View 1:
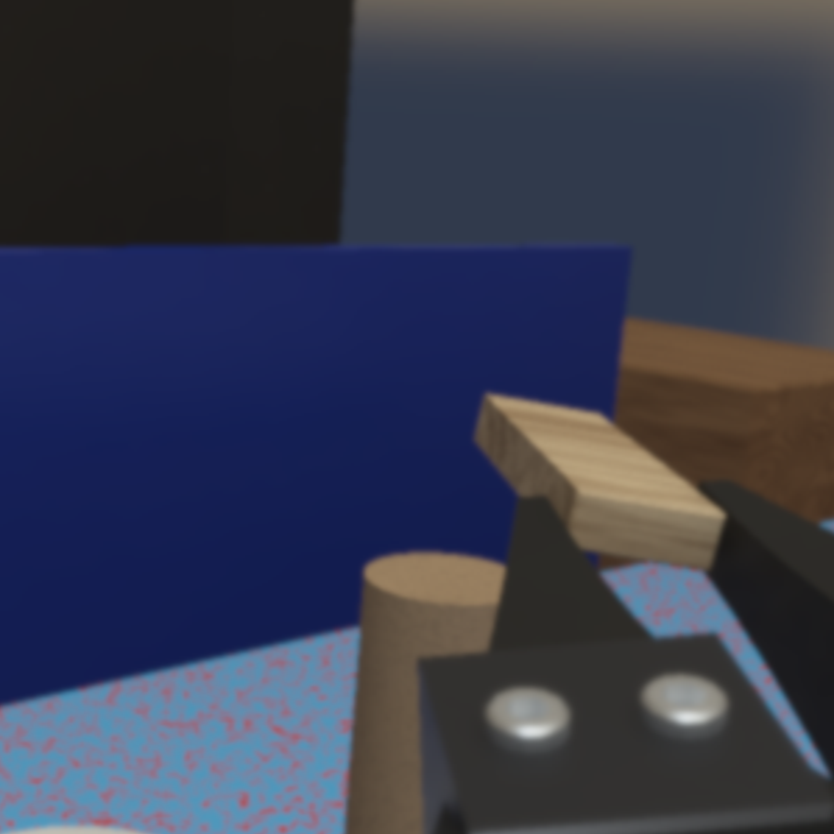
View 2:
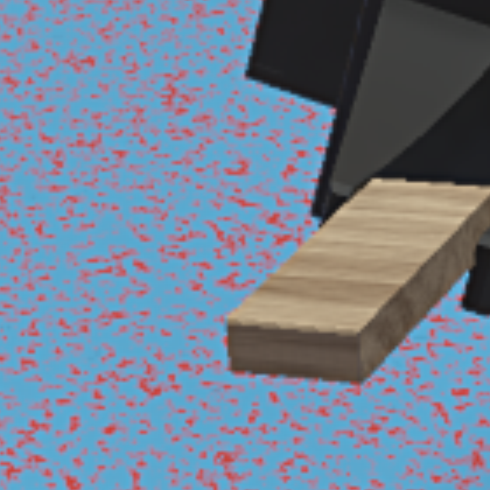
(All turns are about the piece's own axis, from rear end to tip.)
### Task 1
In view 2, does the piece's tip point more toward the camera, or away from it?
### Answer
Toward

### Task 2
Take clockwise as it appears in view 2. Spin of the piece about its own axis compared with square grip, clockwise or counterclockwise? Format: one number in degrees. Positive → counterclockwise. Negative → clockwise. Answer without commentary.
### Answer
15
